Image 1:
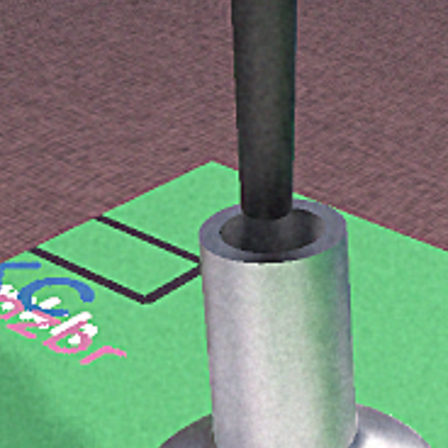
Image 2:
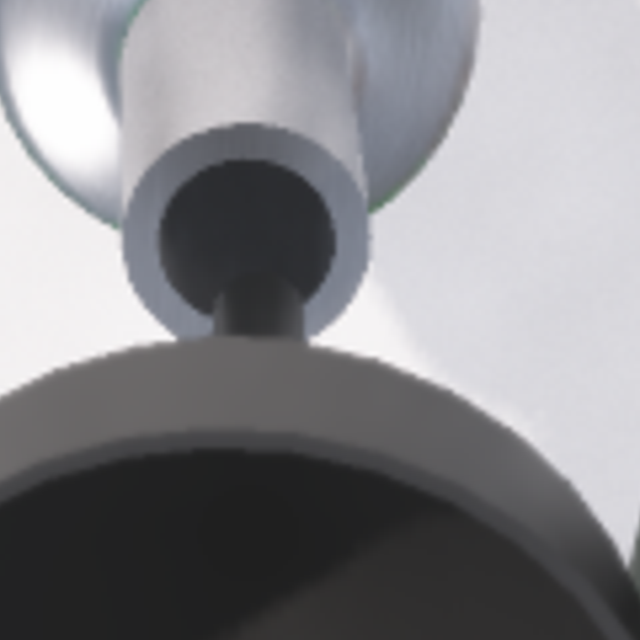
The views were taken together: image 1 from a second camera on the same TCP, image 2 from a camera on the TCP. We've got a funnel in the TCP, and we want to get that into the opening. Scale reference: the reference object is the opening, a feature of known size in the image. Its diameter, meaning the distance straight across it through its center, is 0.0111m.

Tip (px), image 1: (266, 206)
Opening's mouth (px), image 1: (272, 229)
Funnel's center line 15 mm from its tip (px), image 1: (265, 82)
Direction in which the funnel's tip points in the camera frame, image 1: [0.00, 0.91, 0.42]
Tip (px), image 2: (259, 315)
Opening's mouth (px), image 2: (246, 243)
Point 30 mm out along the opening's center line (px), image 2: (264, 509)
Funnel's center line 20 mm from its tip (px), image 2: (253, 440)
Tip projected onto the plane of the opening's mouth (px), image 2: (259, 310)
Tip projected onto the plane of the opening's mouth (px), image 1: (267, 211)
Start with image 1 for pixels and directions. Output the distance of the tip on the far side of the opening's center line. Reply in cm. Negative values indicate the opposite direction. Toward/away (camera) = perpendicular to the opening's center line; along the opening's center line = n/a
+0.46
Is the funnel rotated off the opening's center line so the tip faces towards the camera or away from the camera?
Away
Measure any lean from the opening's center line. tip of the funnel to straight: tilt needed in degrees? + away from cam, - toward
-8.7°
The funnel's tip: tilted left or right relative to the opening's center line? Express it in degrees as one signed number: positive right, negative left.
-2.5
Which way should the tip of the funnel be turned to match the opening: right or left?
Right
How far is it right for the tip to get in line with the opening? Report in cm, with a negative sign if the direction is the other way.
+0.05
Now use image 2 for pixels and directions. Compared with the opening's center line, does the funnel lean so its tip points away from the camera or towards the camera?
Away
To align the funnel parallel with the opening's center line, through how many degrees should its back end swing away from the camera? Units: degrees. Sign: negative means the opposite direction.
+8.7
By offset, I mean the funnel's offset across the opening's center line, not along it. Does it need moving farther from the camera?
No.
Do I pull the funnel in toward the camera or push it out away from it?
Pull it in toward the camera, 4.6 mm.
